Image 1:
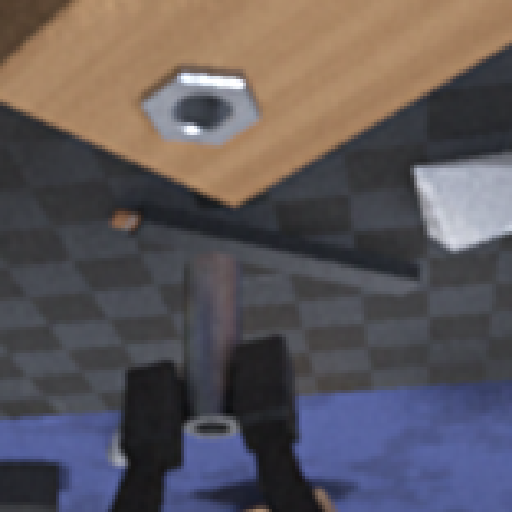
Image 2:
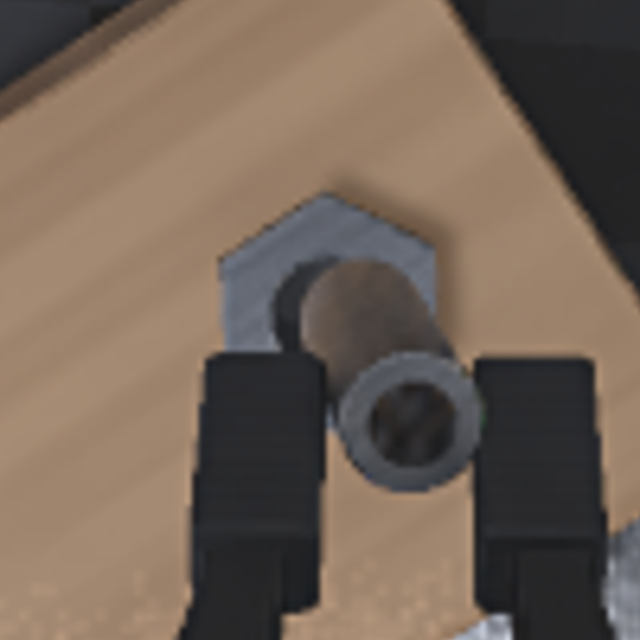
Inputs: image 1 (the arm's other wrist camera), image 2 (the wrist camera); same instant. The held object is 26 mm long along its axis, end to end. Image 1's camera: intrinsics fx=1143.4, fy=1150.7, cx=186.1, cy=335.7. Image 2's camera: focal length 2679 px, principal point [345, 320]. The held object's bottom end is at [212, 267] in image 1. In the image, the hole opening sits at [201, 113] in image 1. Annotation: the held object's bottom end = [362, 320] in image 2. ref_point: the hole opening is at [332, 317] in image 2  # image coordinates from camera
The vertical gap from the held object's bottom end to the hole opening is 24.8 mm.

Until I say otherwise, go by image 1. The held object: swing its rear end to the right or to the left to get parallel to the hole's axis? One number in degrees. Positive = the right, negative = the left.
1.3
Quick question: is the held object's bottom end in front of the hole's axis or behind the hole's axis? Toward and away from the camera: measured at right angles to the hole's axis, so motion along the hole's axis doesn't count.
behind
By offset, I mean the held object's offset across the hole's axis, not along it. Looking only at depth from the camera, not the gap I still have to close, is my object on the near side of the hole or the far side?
It's on the far side.
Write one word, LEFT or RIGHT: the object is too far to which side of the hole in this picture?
RIGHT
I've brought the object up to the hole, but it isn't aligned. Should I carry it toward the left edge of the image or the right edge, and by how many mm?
The left edge, 1.3 mm
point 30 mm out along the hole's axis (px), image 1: [204, 283]
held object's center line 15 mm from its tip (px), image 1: [212, 356]
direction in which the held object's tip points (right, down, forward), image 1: [0.01, -0.90, 0.43]
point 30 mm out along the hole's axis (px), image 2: [370, 410]
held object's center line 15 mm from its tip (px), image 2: [389, 376]
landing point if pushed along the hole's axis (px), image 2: [331, 254]
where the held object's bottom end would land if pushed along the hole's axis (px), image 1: [210, 131]
